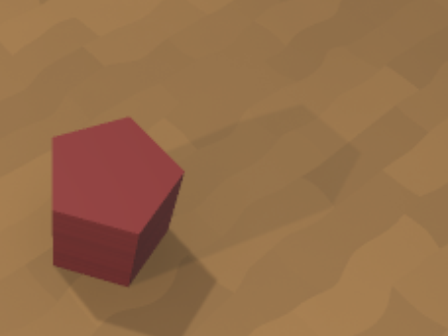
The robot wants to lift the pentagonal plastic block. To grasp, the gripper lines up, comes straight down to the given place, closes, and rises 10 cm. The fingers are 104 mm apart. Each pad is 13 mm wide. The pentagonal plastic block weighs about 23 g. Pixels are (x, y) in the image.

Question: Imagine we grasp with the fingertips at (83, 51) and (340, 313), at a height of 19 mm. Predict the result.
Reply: The fingers miss it, and close on air.
